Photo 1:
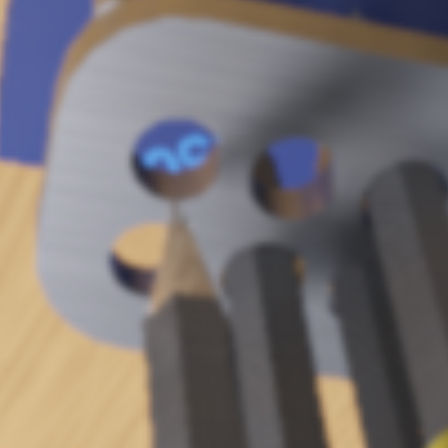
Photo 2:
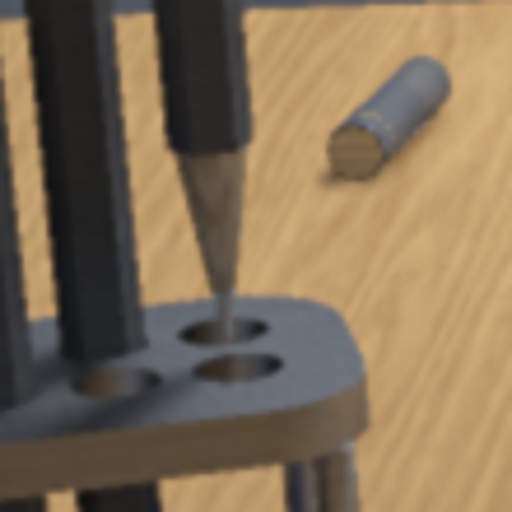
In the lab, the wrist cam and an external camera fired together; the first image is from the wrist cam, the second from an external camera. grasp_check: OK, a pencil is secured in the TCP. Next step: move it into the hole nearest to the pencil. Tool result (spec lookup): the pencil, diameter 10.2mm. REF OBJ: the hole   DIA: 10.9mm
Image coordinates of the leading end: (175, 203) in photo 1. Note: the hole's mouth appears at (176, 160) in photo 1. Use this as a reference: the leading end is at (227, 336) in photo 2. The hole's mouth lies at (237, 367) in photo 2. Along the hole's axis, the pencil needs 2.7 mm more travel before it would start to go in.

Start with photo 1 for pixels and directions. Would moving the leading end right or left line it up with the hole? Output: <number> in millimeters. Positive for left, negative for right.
-1

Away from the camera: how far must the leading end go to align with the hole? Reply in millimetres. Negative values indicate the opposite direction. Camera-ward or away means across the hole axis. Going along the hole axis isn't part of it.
-4

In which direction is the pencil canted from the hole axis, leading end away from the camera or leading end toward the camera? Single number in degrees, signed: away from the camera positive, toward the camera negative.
0
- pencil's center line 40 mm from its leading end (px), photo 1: (199, 439)
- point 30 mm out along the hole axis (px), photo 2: (215, 114)
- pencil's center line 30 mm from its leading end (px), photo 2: (204, 82)
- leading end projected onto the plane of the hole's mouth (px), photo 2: (229, 358)
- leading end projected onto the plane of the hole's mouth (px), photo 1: (173, 189)

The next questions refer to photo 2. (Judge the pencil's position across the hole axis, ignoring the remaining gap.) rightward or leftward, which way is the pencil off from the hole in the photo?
leftward

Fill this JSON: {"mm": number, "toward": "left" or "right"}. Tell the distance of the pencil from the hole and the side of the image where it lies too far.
{"mm": 1, "toward": "left"}

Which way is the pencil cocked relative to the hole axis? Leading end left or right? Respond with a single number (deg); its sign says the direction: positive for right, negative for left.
0
